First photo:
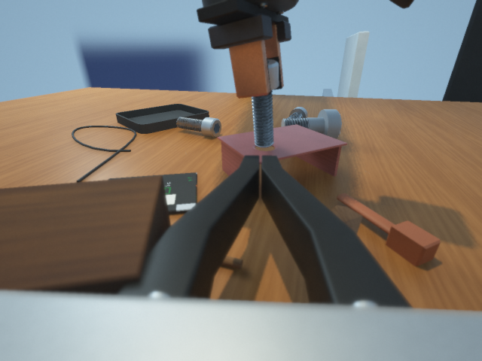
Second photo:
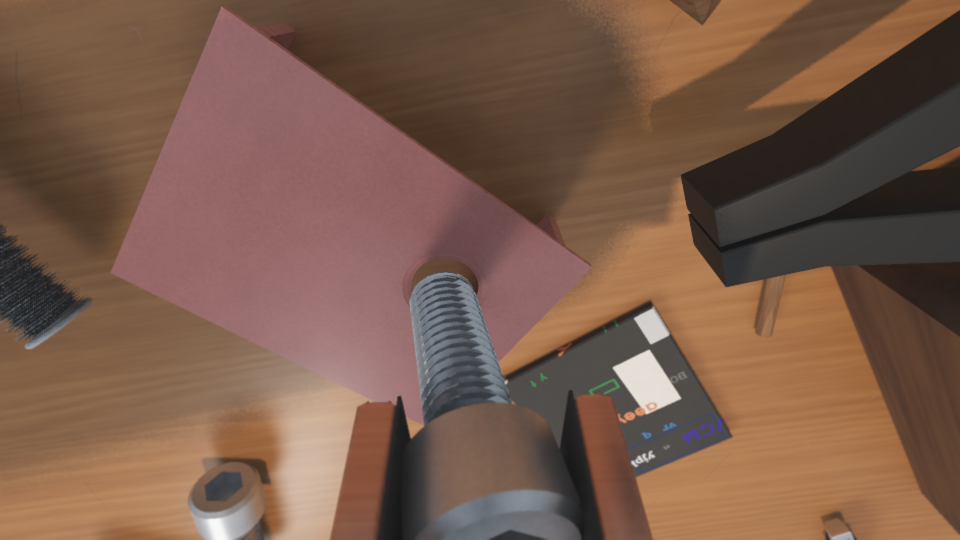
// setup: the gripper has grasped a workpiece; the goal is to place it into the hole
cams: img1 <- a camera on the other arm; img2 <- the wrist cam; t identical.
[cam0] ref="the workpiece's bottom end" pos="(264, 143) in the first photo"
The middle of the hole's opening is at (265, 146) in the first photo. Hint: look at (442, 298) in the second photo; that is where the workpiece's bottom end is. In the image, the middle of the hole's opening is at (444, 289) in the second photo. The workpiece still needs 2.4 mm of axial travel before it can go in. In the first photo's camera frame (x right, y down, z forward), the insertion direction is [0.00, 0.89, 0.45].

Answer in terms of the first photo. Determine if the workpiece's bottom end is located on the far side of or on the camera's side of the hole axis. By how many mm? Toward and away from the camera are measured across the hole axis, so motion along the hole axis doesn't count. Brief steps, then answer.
The first photo: leading end at (264, 143), hole at (265, 146)
The second photo: leading end at (442, 298), hole at (444, 289)
Let g be the gap along the axis, d the offset away from the first photo's camera, and s the offset to the right in the first photo
s ≈ -0.7 mm
In the first photo it looks 2.5 mm out along the axis: 0.94 g + 0.34 d = 2.5
In the second photo it looks -0.3 mm across the axis (right is positive): -0.89 d - 0.46 s = -0.3
Solving: g = 2.4 mm, d = 0.7 mm
Final answer: far side, 0.7 mm

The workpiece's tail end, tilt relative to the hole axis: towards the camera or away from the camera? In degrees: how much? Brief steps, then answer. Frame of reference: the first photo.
If it were straight, the workpiece would be seen about 71° from end-on
It's seen about 62° from end-on
Its tail end leans 71 - 62 = 9° towards the camera, so its leading end points away from the camera
Final answer: towards, 9°

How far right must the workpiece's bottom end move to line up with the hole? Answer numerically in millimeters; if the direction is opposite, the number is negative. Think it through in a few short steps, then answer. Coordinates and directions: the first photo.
Leading end at (264, 143), hole at (265, 146)
Gap along the axis ≈ 2.4 mm
Pushed straight in, it lands at (264, 146)
Its miss has a component of 0.9 px left
Scale that way ≈ 1.22 px/mm
Offset = 0.9 / 1.22 = 0.7 mm
Final answer: 0.7

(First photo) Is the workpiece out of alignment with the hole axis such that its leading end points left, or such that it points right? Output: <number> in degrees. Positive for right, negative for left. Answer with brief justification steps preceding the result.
Leading end at (264, 143)
30 mm back along its center line: (262, 107)
If it were straight, that would be at (265, 106)
The difference has a component of 3.0 px left
At about 1.33 px/mm, that's 3.0 / 1.33 = 2.3 mm
Its tail end leans asin(2.3 / 30) = 4° that way, so its leading end points right
Final answer: 4
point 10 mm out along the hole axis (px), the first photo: (265, 134)
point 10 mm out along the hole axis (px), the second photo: (442, 313)
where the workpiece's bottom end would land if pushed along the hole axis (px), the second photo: (443, 292)
